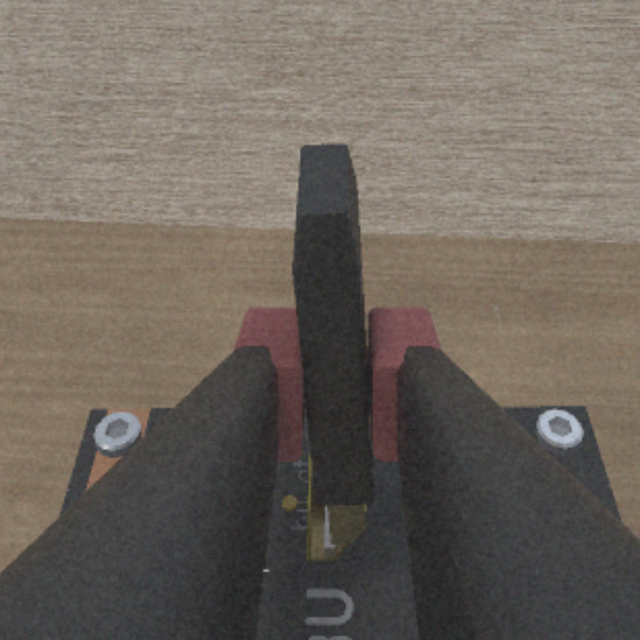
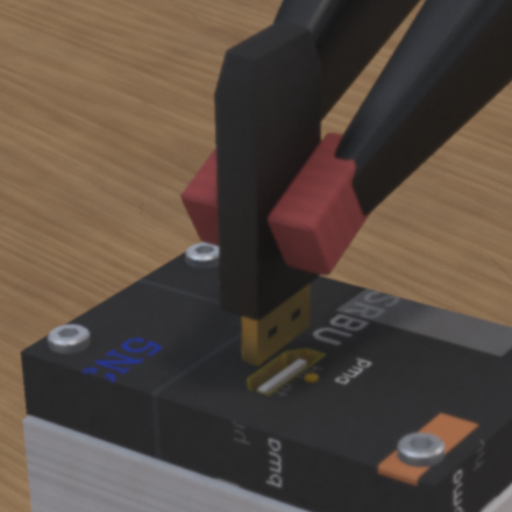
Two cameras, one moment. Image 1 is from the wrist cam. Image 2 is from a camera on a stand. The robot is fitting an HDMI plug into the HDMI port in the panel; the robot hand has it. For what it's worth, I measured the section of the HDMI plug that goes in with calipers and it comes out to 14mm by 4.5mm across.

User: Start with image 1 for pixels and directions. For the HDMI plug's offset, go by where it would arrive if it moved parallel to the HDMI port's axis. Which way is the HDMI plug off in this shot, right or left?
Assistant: It's off to the right.
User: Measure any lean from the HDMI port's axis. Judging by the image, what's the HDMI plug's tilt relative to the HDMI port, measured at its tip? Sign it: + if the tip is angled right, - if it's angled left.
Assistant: 3°
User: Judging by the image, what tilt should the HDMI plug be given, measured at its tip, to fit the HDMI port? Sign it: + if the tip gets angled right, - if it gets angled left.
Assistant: -3°
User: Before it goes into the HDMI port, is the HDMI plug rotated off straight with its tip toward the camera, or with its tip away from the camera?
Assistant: It's rotated with its tip toward the camera.
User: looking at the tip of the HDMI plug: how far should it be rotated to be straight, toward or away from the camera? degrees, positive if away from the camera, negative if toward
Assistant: +3°
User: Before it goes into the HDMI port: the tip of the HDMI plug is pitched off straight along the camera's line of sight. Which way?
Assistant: Toward the lens
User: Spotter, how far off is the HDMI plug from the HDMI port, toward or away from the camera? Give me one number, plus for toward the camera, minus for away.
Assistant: +1.2 mm
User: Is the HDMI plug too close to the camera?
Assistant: Yes.
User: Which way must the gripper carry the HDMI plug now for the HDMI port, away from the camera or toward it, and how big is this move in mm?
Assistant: Away from the camera, 1.2 mm.
